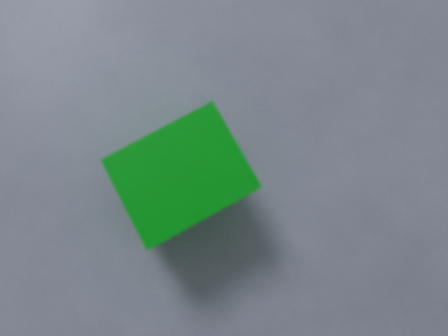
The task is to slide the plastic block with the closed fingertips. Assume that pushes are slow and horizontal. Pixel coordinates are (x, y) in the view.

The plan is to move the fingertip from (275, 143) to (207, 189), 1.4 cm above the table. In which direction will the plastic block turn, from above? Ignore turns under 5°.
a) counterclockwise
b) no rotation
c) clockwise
c
